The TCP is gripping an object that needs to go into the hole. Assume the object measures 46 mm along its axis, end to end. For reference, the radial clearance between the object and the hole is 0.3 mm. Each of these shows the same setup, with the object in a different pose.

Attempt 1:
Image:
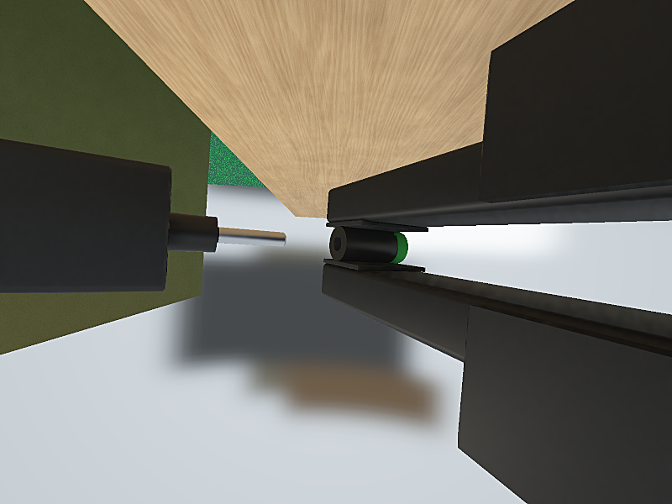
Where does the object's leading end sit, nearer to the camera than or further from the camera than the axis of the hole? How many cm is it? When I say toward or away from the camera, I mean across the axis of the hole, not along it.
0.00 cm

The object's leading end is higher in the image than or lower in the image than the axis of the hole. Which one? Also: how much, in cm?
0.00 cm

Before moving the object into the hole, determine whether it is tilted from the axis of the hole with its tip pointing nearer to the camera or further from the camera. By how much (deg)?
0 deg

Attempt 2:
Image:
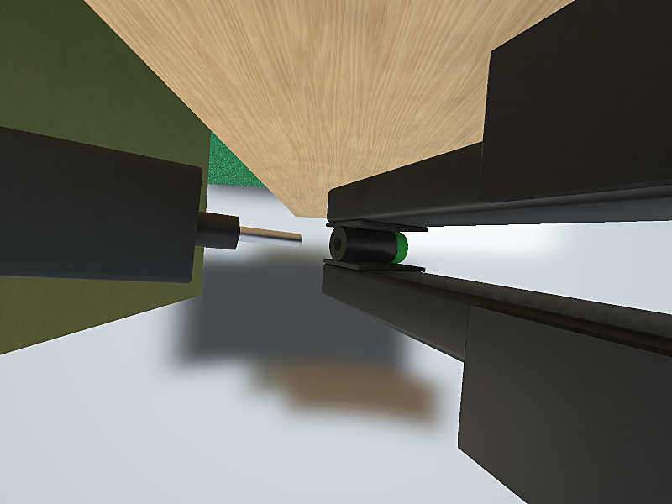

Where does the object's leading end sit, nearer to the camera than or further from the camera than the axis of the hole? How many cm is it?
Further, 0.13 cm

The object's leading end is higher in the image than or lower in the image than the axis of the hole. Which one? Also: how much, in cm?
0.00 cm

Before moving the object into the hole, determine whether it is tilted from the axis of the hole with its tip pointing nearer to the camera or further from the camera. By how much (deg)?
Nearer, 1 deg

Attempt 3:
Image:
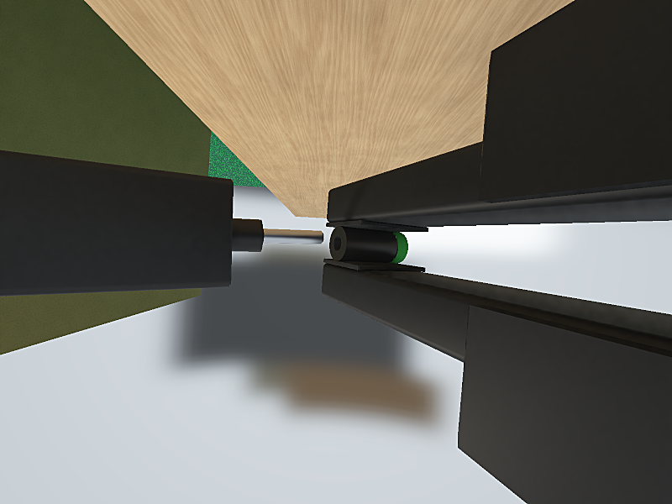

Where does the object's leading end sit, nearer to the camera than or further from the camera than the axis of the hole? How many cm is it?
Further, 0.04 cm

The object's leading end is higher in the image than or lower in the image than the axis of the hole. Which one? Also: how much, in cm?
Higher, 0.15 cm

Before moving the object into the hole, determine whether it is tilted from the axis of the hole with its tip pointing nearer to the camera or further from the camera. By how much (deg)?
Nearer, 6 deg

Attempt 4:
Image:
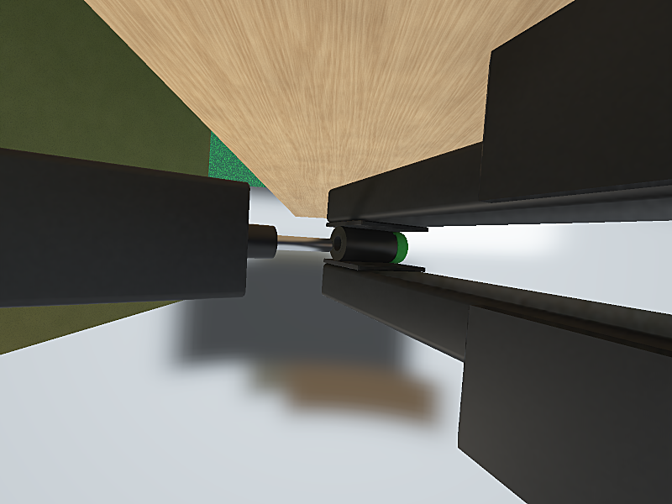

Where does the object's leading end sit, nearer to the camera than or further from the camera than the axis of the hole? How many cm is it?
Nearer, 0.11 cm

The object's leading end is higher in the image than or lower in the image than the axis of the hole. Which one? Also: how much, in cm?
Lower, 0.07 cm

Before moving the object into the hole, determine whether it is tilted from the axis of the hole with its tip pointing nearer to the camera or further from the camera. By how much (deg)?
Further, 2 deg

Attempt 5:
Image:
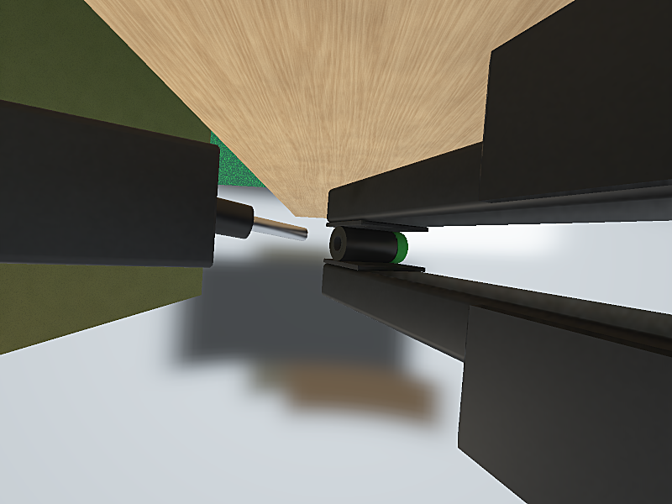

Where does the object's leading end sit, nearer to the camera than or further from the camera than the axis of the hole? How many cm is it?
Further, 0.26 cm

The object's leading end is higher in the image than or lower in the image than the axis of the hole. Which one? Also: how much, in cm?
Higher, 0.18 cm

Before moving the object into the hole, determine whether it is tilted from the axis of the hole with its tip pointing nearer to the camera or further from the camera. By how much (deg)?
Further, 8 deg

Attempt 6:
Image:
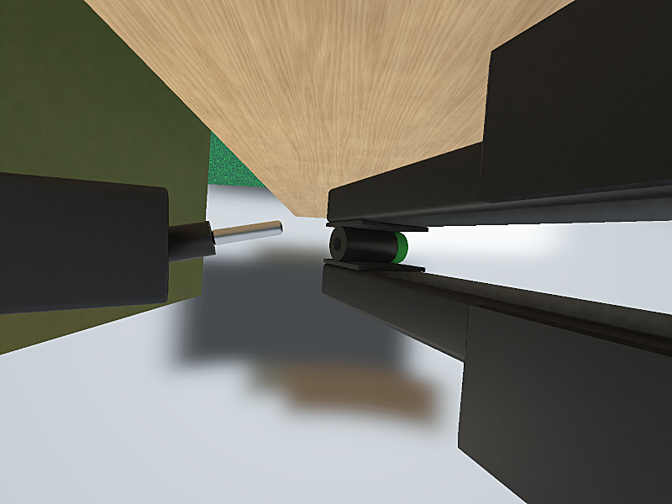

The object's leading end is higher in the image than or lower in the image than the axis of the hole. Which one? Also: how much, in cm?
Higher, 0.34 cm

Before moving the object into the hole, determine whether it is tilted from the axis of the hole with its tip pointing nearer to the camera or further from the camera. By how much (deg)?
Nearer, 9 deg

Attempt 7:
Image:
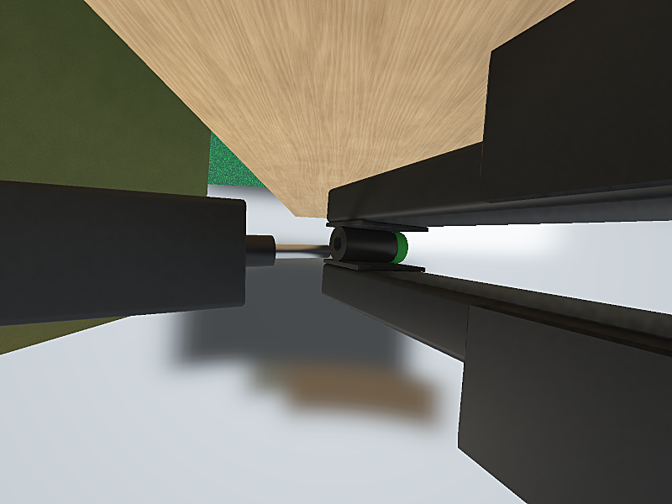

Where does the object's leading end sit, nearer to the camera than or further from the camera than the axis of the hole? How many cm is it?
Further, 0.16 cm

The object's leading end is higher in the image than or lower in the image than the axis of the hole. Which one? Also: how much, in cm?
Lower, 0.26 cm

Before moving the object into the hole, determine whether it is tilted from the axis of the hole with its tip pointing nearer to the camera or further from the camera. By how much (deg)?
Nearer, 1 deg

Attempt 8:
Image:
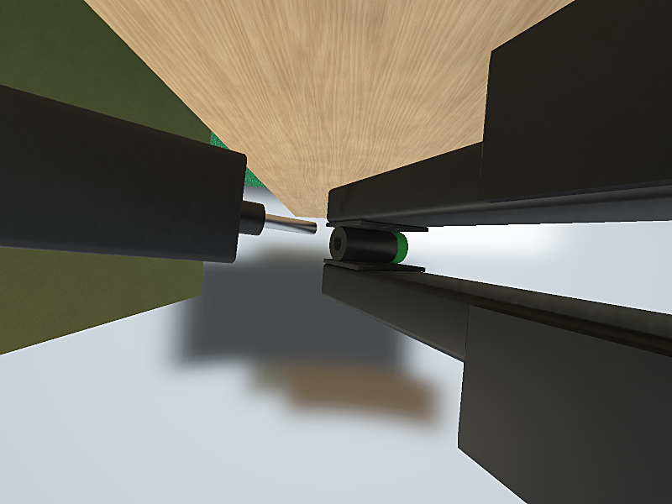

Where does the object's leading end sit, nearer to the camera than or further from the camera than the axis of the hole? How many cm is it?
Further, 0.48 cm

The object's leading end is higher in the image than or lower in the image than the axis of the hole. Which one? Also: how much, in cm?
Higher, 0.39 cm

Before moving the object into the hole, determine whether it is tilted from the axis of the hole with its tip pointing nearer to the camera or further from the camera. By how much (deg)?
Further, 6 deg
